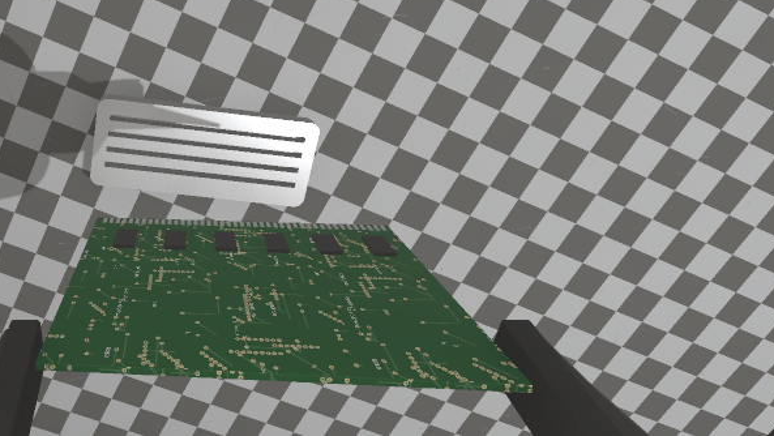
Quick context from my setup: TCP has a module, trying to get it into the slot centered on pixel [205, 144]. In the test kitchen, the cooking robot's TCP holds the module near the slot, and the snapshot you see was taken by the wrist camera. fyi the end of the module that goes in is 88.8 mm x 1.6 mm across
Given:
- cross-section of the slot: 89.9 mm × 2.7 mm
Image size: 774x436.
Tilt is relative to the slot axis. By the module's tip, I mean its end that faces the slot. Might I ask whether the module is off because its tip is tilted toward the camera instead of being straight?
No

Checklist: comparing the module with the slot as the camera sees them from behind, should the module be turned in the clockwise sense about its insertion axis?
Yes

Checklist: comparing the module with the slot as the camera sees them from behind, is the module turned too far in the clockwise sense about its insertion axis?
No

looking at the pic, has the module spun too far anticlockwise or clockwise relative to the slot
anticlockwise

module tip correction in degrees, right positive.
-2.5

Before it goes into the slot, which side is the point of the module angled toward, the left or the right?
It's angled toward the right.

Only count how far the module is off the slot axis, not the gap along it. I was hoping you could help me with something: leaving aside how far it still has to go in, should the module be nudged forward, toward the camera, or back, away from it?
back

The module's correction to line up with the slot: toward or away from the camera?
Away

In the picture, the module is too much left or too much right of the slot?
Too much right

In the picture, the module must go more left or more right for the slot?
More left
